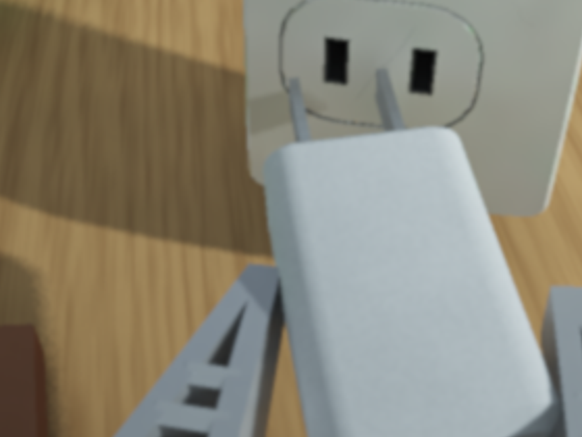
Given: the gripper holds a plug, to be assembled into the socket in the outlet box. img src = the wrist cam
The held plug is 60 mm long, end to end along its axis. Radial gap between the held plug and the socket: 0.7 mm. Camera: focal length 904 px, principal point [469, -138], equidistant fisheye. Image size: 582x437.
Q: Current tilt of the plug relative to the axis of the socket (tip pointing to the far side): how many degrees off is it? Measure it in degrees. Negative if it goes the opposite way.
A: -4

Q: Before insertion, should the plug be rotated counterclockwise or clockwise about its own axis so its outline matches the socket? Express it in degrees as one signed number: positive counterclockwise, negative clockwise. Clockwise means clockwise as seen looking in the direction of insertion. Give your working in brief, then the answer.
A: Across its tip, its midline runs from [288, 92] to [385, 81]
Matched to the socket, that would run from [288, 90] to [385, 82]
So it's rolled about 2° counterclockwise
=> -2

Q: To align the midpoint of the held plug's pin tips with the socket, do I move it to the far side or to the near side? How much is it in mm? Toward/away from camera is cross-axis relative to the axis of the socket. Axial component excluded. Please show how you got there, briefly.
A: Tip at [337, 87], socket at [379, 66]
Gap along the axis ≈ 3.5 mm
Pushed straight in, it lands at [340, 72]
Its miss has a component of 13.4 px to the far side
Scale that way ≈ 5.32 px/mm
Offset = 13.4 / 5.32 = 2.5 mm
=> 2.5 mm to the near side

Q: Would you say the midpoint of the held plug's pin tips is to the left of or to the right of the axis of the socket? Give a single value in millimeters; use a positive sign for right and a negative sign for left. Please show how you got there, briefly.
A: Tip at [337, 87], socket at [379, 66]
Gap along the axis ≈ 3.5 mm
Pushed straight in, it lands at [340, 72]
Its miss has a component of 36.4 px left
Scale that way ≈ 6.83 px/mm
Offset = 36.4 / 6.83 = 5.3 mm
=> -5.3

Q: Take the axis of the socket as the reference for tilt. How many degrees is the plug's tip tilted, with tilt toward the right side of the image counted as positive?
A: -19°

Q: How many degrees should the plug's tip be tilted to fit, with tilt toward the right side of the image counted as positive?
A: 19°

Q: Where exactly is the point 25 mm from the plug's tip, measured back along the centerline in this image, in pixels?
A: [371, 224]

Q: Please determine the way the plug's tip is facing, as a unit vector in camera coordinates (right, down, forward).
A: [-0.27, -0.51, 0.81]
